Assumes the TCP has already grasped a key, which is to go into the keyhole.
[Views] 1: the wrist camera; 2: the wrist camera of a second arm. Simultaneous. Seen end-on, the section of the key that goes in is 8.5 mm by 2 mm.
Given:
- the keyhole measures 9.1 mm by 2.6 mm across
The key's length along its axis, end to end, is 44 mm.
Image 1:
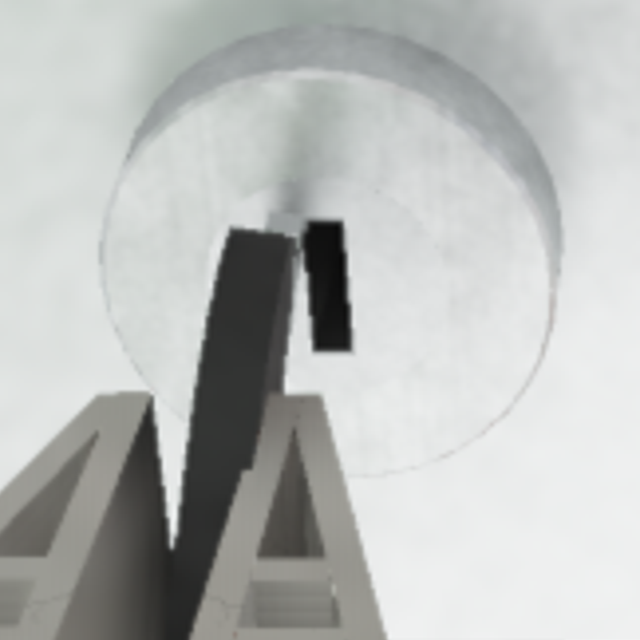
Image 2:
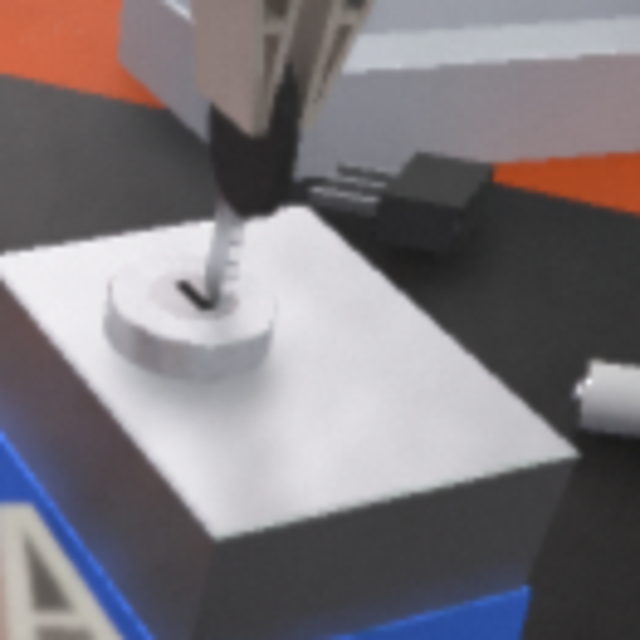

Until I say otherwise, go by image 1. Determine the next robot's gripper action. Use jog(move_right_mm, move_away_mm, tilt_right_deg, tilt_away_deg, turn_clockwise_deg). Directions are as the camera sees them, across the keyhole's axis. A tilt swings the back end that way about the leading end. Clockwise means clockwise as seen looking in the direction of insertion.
jog(3.1, 2.8, -2, 3, -10)
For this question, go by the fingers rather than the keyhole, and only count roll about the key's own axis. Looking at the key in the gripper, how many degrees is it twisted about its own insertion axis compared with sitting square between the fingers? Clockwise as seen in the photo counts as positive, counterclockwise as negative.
10°
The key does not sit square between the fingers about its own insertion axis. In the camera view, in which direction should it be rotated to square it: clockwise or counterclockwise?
Counterclockwise
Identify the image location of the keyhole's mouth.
(328, 287)
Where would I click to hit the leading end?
(287, 234)
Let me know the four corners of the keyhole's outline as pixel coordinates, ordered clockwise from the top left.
(300, 218), (344, 218), (354, 353), (312, 353)
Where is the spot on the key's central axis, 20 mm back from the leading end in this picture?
(252, 392)
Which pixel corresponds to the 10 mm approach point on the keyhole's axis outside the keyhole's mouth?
(307, 369)
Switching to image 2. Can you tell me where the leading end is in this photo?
(216, 304)
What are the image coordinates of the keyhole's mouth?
(193, 296)
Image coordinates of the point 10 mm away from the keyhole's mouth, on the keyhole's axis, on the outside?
(204, 240)
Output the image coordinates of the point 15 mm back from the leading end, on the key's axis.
(232, 222)
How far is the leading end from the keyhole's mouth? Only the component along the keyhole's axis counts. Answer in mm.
0 mm
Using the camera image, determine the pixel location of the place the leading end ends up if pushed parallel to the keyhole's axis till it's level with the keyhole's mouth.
(216, 305)
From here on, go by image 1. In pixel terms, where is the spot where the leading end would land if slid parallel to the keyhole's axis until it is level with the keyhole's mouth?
(287, 232)
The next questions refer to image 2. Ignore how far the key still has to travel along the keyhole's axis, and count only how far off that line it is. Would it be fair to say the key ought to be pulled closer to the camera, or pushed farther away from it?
pushed
